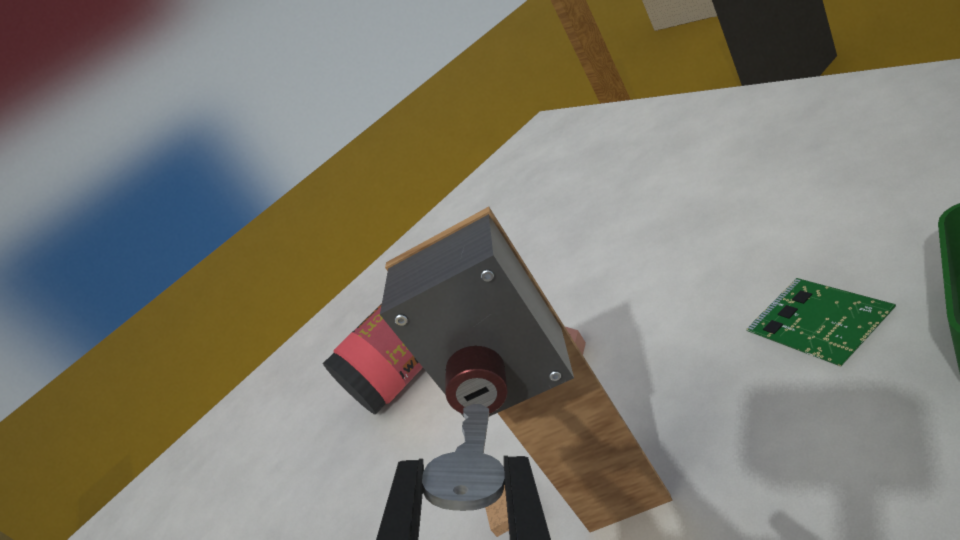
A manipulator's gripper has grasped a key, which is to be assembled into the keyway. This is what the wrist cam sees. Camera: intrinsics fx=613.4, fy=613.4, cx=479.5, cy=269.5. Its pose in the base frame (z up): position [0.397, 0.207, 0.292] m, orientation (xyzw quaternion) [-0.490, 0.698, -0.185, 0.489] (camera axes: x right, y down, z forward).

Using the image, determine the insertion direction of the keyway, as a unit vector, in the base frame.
[1.00, -0.01, 0.00]

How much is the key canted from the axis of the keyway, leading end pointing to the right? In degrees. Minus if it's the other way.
7

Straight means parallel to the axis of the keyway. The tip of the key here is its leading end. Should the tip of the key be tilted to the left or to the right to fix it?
The tip should be tilted to the left.

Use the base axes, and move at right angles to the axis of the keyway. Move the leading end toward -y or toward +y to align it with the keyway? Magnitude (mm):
2 mm +y

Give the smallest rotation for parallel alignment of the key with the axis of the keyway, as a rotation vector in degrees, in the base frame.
[0, -16, -1]

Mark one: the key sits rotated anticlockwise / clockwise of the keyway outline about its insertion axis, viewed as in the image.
clockwise

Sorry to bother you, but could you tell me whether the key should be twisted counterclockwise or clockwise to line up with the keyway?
Counterclockwise

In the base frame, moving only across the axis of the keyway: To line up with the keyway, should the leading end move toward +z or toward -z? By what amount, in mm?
4 mm -z

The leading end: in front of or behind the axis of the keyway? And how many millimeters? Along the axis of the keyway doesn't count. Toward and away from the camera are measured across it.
5 mm in front

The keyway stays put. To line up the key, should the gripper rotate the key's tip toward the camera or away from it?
Rotate the tip 14° toward the camera.

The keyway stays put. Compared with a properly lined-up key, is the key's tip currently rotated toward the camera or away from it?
The tip is rotated 14° away from the camera.

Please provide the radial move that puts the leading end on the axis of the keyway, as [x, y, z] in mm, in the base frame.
[0.0, 2.2, -4.2]
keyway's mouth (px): (476, 393)
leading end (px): (477, 406)
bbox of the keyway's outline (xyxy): [463, 386, 489, 401]
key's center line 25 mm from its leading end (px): (469, 448)
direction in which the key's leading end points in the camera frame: [0.09, -0.28, 0.96]
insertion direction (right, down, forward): [-0.04, -0.51, 0.86]
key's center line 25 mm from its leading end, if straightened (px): (479, 464)
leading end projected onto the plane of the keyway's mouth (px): (475, 383)
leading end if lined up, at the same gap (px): (477, 417)
